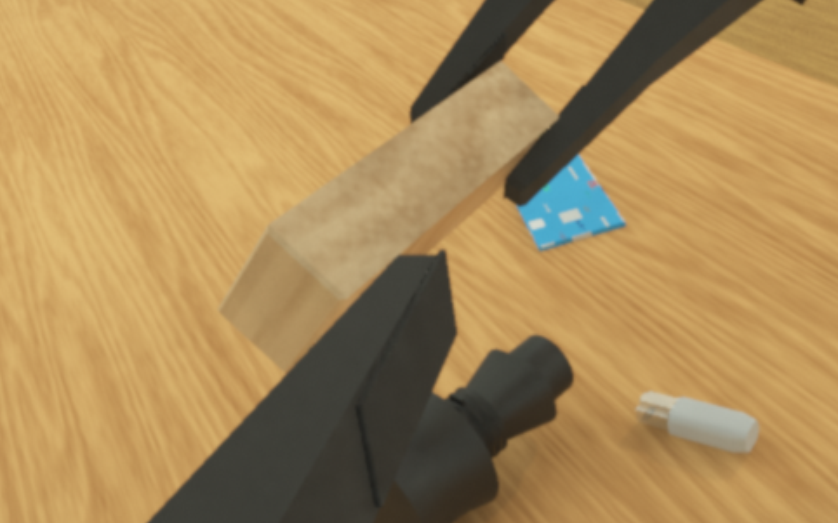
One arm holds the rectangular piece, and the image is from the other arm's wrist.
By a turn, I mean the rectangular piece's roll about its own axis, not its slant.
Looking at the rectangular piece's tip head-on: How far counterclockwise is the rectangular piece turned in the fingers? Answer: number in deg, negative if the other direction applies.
-11.3
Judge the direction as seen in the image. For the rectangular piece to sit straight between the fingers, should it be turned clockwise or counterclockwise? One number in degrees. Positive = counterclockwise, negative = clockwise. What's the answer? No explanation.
11.3
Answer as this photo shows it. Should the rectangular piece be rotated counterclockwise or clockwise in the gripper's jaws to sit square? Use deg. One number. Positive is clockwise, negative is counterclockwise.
-11.3
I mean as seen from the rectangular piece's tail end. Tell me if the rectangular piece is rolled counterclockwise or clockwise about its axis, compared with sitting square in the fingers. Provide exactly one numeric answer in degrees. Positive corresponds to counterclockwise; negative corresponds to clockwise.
11.3
